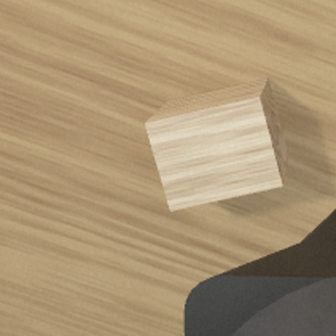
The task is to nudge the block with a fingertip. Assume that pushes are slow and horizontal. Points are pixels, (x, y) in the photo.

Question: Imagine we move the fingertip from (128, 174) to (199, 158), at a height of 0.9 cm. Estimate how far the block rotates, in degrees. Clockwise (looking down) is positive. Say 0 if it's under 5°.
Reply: -9
